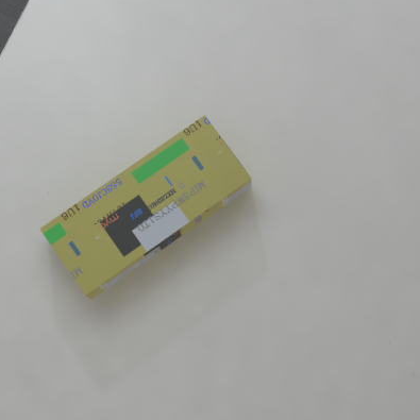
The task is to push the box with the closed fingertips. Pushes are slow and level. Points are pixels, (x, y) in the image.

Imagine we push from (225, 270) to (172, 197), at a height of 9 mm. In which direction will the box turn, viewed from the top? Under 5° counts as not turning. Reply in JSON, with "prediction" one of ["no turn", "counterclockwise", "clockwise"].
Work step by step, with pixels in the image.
In the image, it goes mostly up.
The center of mass is at (148, 207).
The push's line passes right of the center of mass.
Pushing up, right of the center of mass, turns it counterclockwise.
Answer: {"prediction": "counterclockwise"}
